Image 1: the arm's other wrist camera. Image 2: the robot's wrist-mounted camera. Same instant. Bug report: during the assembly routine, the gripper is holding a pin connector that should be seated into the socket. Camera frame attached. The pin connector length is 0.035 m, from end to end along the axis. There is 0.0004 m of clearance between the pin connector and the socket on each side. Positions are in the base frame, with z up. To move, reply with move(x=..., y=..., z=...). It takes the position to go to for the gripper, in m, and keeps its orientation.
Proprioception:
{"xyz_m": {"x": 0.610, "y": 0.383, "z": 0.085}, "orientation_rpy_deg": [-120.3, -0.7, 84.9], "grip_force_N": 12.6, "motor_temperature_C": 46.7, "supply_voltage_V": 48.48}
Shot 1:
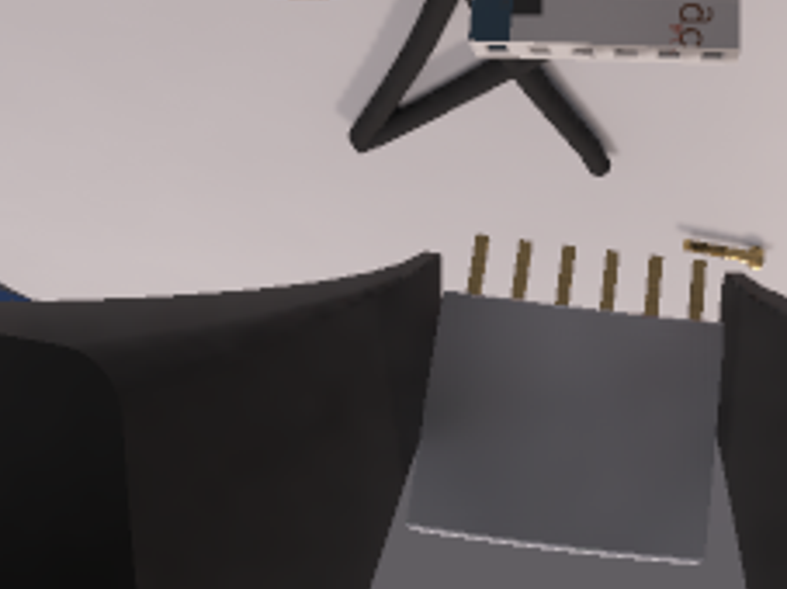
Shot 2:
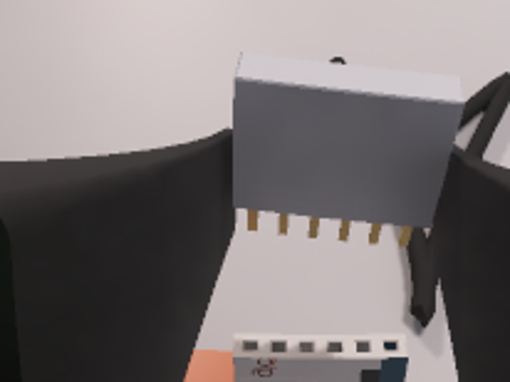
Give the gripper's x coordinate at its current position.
0.610
